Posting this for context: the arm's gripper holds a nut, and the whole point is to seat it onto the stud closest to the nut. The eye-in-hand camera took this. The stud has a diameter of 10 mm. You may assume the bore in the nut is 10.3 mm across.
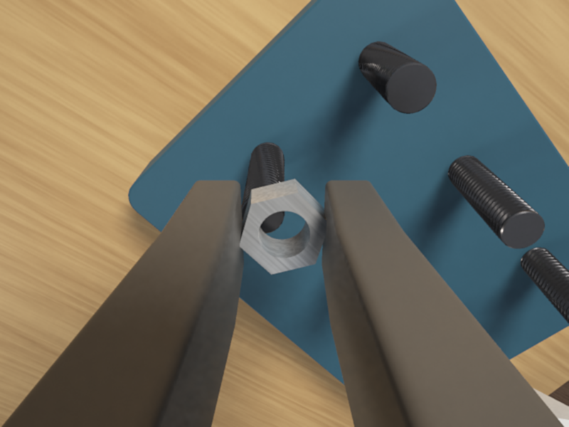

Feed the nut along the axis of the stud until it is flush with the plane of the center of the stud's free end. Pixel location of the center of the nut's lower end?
(282, 213)
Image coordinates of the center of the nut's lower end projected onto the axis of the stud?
(262, 219)
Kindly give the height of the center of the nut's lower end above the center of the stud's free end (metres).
0.0019
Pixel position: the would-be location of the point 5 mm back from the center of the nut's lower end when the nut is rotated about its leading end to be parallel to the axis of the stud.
(282, 229)
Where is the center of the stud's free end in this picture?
(262, 215)
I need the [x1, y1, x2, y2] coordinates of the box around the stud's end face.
[240, 195, 284, 234]
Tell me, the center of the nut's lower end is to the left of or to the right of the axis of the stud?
right
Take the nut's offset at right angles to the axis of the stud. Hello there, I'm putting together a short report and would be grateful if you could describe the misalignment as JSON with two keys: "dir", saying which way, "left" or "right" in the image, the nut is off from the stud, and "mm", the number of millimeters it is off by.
{"dir": "right", "mm": 4.3}
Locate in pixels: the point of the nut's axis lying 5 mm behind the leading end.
(283, 227)
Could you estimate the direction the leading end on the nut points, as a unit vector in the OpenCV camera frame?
[-0.05, -0.39, 0.92]
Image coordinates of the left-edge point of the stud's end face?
(240, 214)
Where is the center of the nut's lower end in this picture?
(282, 217)
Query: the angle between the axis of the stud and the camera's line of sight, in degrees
27
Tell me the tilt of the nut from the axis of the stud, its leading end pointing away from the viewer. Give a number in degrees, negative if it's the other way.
4
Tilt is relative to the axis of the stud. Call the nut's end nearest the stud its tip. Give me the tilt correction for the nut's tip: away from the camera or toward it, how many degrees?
Toward the camera, 4°
